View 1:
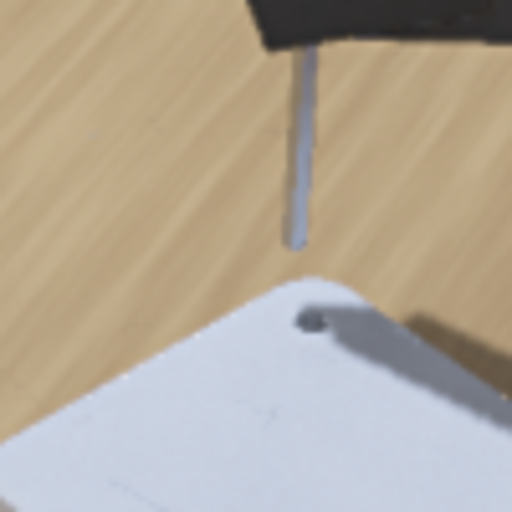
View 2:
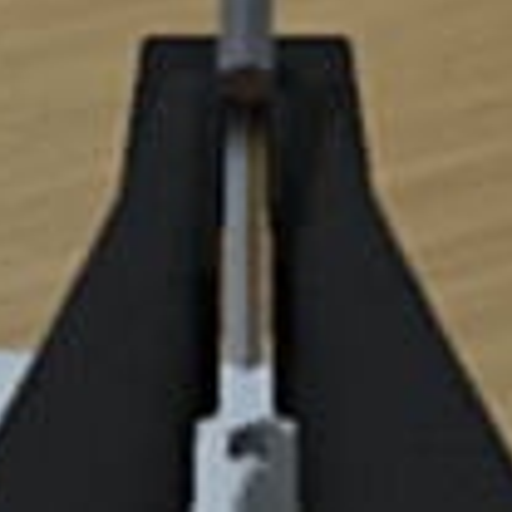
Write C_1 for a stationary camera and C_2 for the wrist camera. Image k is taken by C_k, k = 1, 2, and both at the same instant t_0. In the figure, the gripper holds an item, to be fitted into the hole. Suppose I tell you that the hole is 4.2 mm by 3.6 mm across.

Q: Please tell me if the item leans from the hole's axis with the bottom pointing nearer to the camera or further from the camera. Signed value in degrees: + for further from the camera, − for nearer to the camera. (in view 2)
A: -3
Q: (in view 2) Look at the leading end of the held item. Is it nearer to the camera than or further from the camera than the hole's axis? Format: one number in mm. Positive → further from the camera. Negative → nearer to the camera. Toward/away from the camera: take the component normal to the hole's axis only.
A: 3.5
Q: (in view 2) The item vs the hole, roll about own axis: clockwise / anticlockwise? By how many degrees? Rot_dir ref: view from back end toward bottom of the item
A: Can't tell exactly from this view: probably between 9° clockwise and 23° anticlockwise. I'd look again from closer, or from another side.
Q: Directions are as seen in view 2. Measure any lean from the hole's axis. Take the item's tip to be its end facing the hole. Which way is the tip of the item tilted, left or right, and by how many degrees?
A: Left, 2 degrees
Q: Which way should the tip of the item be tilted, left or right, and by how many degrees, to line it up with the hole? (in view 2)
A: Right, 2 degrees
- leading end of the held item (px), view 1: x=294, y=244
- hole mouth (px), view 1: x=310, y=322
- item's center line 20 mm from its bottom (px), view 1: x=303, y=100
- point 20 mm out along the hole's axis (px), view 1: x=323, y=186
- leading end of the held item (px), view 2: x=246, y=357
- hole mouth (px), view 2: x=247, y=445
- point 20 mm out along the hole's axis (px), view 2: x=242, y=337
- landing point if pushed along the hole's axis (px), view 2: x=248, y=407
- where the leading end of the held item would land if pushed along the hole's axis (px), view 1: x=288, y=308
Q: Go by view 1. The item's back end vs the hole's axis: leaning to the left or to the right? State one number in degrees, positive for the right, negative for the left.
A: -1
